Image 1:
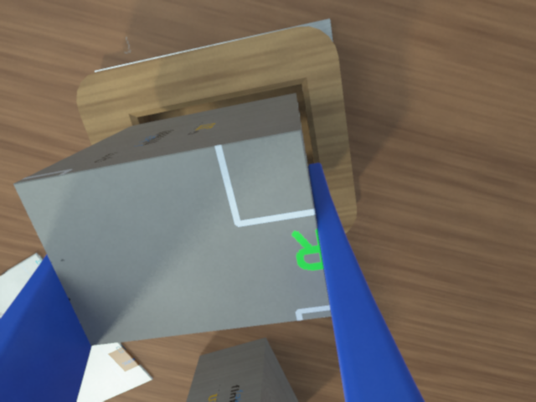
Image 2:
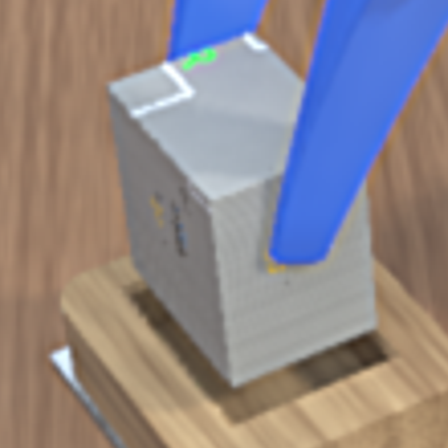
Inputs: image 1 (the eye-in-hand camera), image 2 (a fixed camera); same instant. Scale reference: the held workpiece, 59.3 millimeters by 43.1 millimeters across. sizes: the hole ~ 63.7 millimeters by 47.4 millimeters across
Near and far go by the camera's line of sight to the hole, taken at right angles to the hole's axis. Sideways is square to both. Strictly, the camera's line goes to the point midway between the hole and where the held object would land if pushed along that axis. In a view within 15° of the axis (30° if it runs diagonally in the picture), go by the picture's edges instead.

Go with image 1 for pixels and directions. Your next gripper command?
It's lined up and straight, so slide it straight in.
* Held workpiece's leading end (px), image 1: (225, 168)
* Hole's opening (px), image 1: (231, 162)
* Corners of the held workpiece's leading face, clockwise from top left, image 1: (131, 125), (295, 92), (315, 208), (166, 232)
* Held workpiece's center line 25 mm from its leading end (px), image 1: (212, 193)
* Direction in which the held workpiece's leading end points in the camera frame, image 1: [0.05, -0.38, 0.92]
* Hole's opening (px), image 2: (256, 321)
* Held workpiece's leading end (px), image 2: (252, 296)
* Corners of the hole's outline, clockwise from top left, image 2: (127, 290), (278, 230), (390, 353), (233, 420)
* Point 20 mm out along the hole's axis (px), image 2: (250, 264)
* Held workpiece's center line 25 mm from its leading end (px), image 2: (244, 224)
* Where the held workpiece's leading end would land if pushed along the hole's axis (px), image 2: (255, 323)
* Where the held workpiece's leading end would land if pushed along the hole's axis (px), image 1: (229, 161)
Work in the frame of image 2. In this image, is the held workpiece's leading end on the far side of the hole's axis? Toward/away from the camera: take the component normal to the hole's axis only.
No
